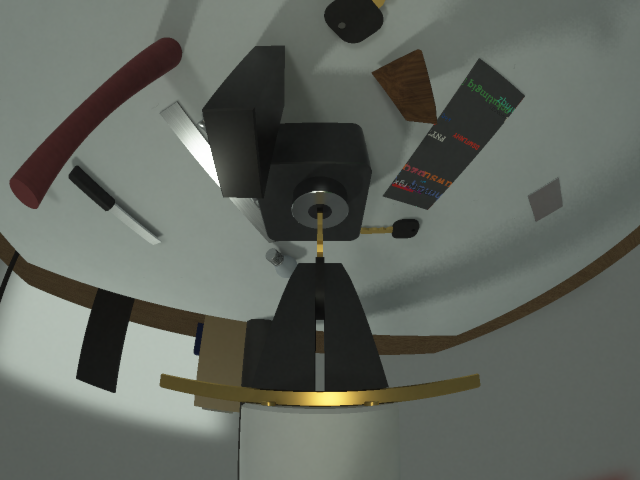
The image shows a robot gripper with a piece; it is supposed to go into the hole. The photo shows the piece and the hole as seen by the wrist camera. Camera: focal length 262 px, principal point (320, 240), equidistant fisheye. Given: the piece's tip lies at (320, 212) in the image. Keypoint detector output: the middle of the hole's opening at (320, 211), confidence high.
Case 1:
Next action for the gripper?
It's lined up and straight, so slide it straight in.
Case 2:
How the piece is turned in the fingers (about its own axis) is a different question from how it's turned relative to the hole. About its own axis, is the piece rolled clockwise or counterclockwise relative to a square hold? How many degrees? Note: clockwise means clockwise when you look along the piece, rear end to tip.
Unclear from this view: somewhere between 21 deg clockwise and 7 deg counterclockwise. I'd look again from closer, or from another side.
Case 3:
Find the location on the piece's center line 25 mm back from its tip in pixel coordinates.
(320, 251)
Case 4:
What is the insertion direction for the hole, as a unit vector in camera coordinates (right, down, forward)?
[0.00, -0.82, 0.57]
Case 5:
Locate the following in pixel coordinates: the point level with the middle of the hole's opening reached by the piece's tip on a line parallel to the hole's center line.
(320, 211)
